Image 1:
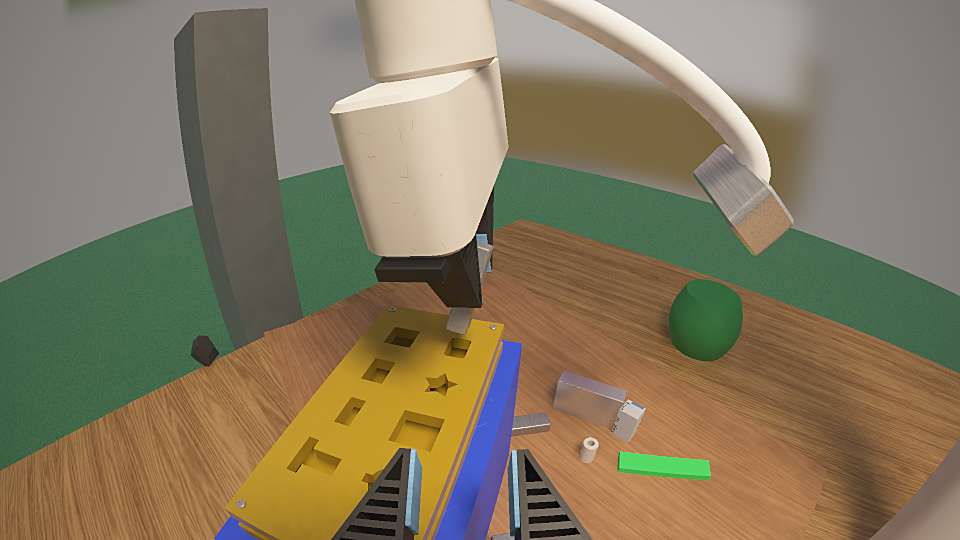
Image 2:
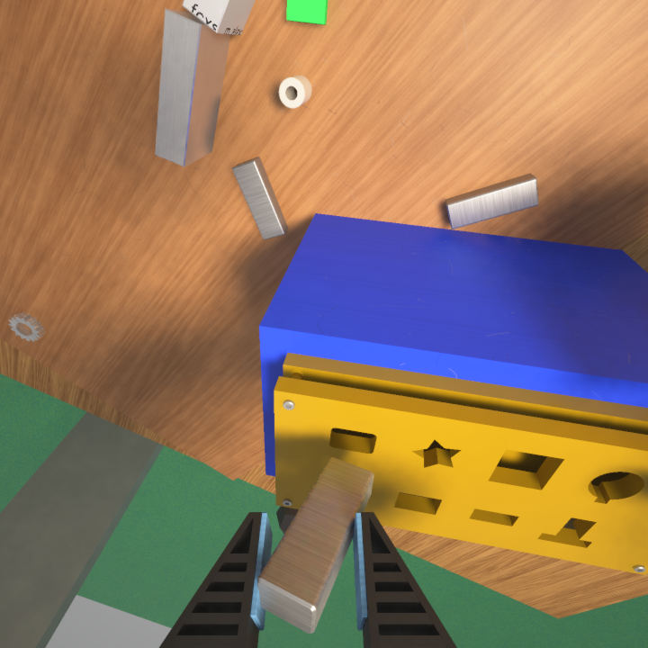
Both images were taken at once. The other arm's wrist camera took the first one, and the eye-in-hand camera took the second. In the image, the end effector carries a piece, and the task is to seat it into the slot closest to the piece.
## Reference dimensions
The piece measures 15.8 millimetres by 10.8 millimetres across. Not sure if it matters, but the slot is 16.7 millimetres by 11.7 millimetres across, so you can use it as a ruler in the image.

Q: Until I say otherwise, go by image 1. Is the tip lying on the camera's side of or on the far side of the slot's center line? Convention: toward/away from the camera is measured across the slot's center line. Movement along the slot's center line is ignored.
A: camera's side

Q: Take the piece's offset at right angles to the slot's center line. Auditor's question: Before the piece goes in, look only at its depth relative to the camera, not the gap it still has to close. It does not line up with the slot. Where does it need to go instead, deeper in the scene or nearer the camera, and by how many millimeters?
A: Deeper in the scene, 0.8 mm
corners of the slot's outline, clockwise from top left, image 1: (452, 337), (472, 340), (463, 359), (442, 354)
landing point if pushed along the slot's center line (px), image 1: (457, 348)
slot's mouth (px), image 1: (457, 347)
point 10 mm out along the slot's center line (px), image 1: (457, 333)
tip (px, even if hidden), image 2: (350, 475)
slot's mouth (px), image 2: (352, 441)
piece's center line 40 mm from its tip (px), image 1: (478, 256)

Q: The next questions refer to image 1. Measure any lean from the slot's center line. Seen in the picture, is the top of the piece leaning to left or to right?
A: right
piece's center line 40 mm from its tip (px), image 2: (295, 584)

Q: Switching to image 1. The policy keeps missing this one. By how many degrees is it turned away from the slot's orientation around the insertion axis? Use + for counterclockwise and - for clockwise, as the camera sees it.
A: 3°
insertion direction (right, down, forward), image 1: [-0.02, 0.89, 0.45]
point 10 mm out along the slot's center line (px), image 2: (349, 464)
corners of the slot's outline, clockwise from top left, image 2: (331, 427), (377, 434), (372, 454), (328, 446)
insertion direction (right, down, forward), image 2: [0.15, -0.58, 0.80]
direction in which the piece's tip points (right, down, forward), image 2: [0.40, -0.35, 0.85]

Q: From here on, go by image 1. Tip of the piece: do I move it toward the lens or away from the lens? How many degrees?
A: Away from the lens, 12°
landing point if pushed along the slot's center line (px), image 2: (354, 440)
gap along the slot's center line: 14.0 mm
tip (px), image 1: (457, 327)

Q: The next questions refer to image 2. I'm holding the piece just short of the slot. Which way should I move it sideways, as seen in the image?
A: Left.

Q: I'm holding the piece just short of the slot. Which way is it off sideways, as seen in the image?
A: Right.

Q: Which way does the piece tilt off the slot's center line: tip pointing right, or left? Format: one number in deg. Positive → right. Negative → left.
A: 15

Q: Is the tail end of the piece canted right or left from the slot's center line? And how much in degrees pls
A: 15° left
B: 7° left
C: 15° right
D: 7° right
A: A
